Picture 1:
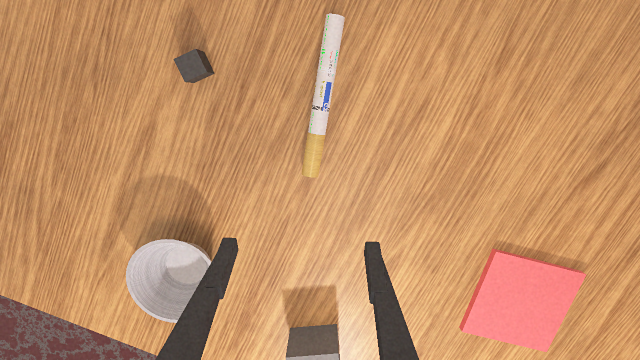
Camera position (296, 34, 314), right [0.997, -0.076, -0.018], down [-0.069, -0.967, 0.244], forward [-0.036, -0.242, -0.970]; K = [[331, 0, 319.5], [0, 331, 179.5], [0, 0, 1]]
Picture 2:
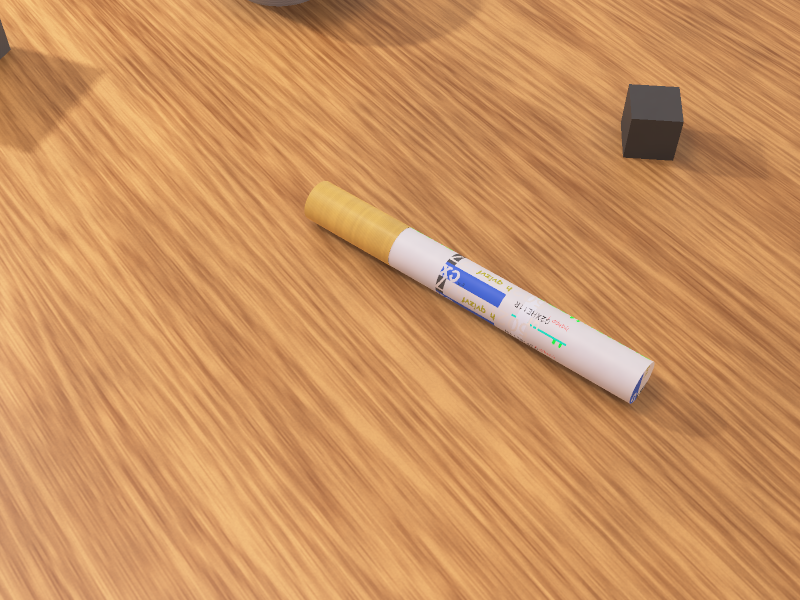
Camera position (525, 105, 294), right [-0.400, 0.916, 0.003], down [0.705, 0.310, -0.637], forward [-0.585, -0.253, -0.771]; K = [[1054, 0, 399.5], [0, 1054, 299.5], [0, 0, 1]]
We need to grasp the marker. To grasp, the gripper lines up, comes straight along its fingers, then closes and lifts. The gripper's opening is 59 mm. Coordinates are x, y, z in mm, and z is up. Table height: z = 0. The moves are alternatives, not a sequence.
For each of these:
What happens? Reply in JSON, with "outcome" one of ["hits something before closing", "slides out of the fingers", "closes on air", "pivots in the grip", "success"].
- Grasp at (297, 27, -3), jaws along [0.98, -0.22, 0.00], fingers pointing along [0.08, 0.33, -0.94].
{"outcome": "hits something before closing"}
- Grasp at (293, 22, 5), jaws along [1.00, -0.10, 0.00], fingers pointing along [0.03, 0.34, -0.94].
{"outcome": "success"}
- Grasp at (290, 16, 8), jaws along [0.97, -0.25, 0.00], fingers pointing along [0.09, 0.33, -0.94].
{"outcome": "success"}
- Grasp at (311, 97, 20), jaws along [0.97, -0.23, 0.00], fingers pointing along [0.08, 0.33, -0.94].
{"outcome": "closes on air"}
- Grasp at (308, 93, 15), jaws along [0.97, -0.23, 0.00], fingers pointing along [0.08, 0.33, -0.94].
{"outcome": "slides out of the fingers"}
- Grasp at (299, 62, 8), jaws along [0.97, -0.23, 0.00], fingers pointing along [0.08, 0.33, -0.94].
{"outcome": "success"}
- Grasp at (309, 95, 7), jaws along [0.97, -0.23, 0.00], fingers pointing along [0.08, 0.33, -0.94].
{"outcome": "success"}
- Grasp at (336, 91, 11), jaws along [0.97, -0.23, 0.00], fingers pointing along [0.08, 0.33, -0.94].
{"outcome": "hits something before closing"}
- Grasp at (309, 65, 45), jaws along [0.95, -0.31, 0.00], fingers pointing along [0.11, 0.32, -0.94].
{"outcome": "closes on air"}
